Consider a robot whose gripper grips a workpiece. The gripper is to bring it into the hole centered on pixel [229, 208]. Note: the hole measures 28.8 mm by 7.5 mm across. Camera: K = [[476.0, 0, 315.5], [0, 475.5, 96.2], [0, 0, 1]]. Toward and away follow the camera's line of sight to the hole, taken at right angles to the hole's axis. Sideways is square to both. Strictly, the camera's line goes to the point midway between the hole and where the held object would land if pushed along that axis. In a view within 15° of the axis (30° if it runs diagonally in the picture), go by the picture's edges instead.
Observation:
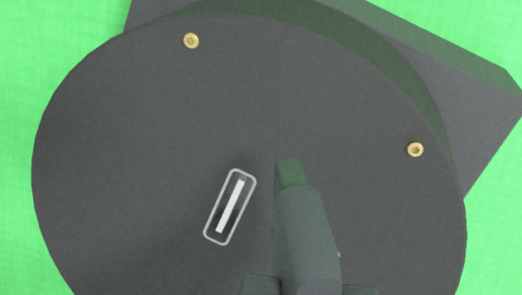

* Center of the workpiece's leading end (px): [286, 200]
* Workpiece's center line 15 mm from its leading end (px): [296, 244]
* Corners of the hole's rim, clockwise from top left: [233, 169], [255, 179], [224, 244], [204, 234]
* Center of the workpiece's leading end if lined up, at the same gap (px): [204, 252]
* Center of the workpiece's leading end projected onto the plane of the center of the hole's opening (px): [301, 161]
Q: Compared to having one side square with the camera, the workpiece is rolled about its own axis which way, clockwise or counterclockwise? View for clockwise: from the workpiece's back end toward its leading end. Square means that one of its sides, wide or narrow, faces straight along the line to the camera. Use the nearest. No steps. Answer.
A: Clockwise
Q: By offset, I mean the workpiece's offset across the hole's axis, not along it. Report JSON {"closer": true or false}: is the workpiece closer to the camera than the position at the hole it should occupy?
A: {"closer": true}
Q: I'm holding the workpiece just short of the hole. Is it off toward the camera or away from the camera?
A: It's off toward the camera.
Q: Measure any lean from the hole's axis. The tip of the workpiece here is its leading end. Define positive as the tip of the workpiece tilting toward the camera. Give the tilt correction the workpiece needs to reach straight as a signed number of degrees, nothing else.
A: -2
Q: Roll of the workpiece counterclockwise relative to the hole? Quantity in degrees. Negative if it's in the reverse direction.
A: 21
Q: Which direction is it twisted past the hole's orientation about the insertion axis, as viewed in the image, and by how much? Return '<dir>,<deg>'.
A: counterclockwise,21
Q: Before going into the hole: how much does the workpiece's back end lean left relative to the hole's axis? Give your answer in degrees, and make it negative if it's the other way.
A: -24
